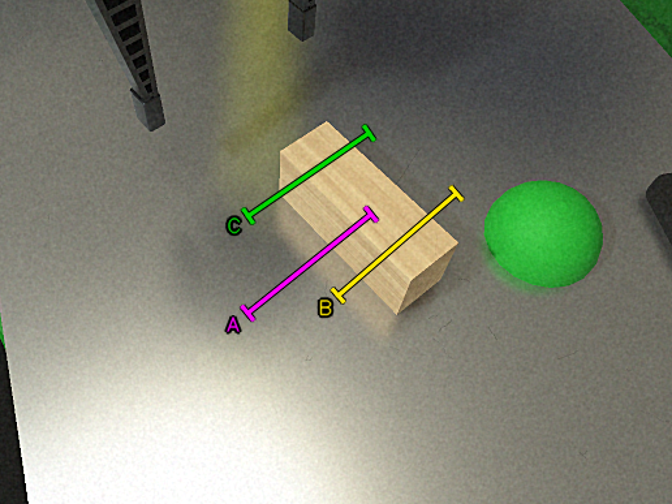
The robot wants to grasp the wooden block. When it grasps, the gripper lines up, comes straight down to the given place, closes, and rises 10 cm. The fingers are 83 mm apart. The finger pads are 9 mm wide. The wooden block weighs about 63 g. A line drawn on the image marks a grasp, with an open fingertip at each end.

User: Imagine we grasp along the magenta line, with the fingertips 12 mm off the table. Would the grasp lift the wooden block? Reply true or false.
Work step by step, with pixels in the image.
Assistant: Open fingertips: [247, 313] and [371, 214]
Way in: a finger hits the wooden block at [388, 192].
Answer: false
